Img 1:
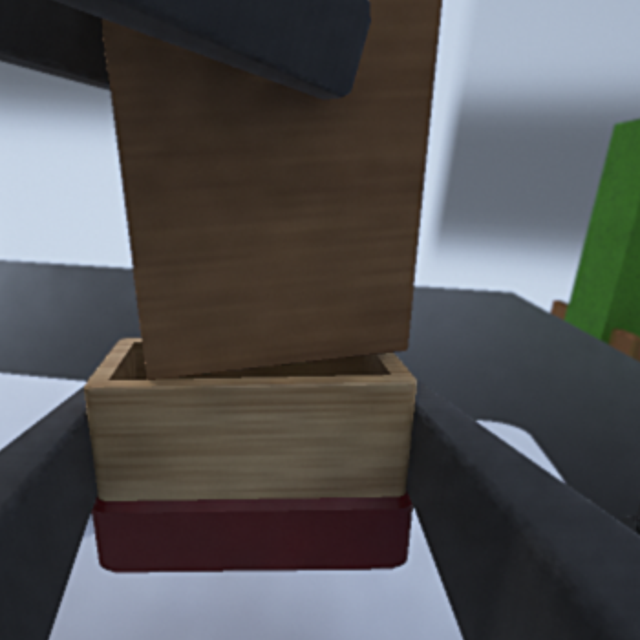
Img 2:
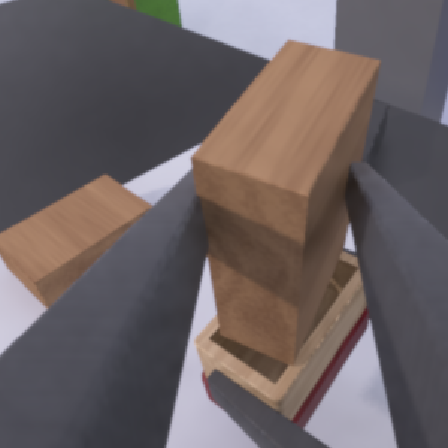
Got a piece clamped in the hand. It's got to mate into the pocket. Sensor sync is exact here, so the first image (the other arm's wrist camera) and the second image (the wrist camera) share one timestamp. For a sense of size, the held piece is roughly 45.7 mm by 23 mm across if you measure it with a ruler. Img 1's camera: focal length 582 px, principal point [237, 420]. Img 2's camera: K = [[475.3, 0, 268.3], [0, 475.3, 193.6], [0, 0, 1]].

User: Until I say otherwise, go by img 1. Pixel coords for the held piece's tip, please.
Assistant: [266, 343]

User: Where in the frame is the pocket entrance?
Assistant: [248, 356]

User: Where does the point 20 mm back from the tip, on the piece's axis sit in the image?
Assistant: [263, 233]

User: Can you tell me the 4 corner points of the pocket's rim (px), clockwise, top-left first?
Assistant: [133, 342], [364, 337], [391, 375], [107, 380]

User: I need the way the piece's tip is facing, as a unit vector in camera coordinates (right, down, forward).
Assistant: [0.04, 0.88, 0.47]

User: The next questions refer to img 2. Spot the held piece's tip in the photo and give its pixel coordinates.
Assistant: [287, 287]

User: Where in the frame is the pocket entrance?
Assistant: [287, 301]

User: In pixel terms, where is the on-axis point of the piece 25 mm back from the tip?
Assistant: [289, 239]

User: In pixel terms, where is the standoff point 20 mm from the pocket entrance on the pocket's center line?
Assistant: [284, 261]

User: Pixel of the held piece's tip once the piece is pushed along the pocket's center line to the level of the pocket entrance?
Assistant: [287, 290]

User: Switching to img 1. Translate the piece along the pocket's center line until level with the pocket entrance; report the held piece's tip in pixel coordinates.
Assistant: [266, 353]

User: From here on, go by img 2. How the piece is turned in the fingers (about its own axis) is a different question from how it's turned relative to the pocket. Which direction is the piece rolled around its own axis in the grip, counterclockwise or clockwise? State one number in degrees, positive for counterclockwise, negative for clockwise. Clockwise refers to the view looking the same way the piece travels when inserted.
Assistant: -23

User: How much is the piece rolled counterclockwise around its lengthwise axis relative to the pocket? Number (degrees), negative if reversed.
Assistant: 11

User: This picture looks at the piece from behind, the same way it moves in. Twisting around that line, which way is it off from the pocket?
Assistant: Counterclockwise.

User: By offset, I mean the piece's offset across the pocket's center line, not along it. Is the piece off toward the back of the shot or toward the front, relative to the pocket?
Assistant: Toward the back

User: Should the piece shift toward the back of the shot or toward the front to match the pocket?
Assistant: Toward the front

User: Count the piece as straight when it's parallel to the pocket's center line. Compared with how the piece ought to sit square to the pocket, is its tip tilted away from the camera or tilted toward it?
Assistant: Away from the camera

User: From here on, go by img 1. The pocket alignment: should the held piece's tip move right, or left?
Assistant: Left

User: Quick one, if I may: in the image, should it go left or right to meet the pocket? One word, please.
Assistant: left
